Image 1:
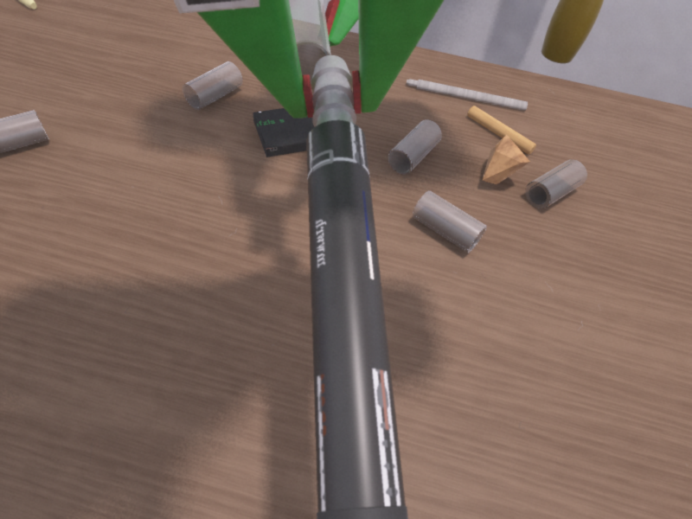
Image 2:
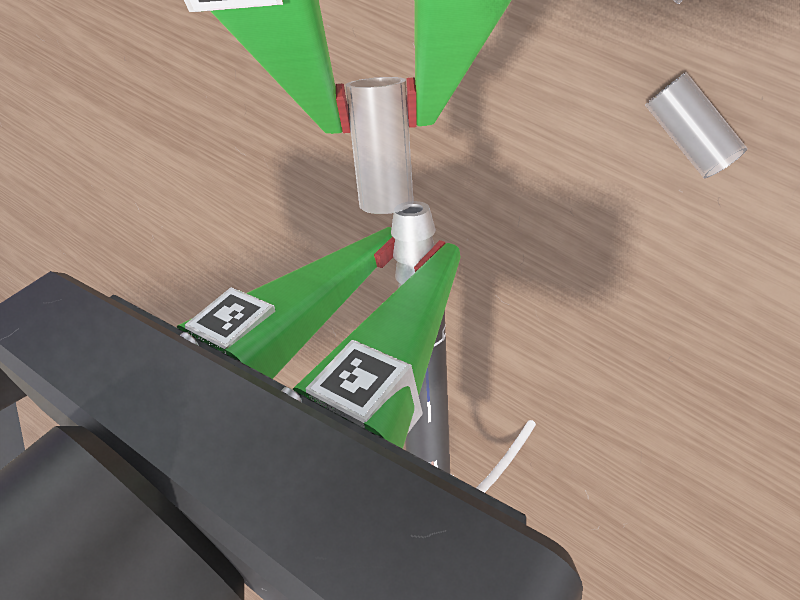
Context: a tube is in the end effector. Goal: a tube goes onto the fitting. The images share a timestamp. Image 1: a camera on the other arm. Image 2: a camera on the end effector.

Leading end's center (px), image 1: (306, 63)

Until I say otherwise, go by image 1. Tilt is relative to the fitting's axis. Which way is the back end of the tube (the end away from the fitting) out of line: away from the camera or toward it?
Away from the camera

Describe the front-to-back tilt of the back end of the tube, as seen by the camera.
Leaning away from the camera

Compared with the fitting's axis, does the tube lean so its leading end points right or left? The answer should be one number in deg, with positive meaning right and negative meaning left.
+2

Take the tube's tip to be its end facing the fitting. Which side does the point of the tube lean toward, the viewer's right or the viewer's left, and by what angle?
The viewer's right, 2°
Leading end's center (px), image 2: (386, 204)
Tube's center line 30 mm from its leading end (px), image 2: (376, 94)

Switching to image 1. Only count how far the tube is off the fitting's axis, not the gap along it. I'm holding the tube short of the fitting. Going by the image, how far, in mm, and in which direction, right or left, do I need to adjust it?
7 mm, right
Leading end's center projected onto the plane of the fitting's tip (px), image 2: (386, 206)
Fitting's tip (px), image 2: (411, 208)
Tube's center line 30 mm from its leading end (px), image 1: (301, 9)

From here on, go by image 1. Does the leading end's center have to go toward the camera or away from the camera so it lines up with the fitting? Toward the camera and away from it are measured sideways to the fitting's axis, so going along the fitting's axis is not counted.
Away
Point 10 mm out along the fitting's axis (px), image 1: (329, 47)
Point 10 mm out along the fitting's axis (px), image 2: (409, 174)
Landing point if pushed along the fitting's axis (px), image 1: (306, 65)
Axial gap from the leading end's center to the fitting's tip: 1 mm
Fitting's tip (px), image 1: (331, 68)
